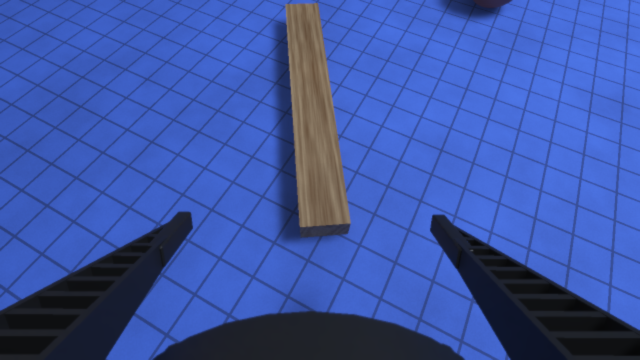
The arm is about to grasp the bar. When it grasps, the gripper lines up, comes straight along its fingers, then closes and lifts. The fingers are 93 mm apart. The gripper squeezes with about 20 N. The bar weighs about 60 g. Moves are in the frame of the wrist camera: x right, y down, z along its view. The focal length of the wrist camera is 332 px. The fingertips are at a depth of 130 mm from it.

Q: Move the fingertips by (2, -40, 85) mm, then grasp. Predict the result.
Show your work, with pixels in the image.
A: Open fingertips: (246, 142) and (390, 145)
Their height above the table: 17 mm
Way in: clear.
The fingers overlap it by 2 mm from their tips.
Width at the pads: 28 mm
Once gripped, the pads press on it about 10° from head-on.
Weight: about 60 g
Center of mass: (311, 98)
The pads can hold that.
Answer: It's held firmly, and lifts cleanly.
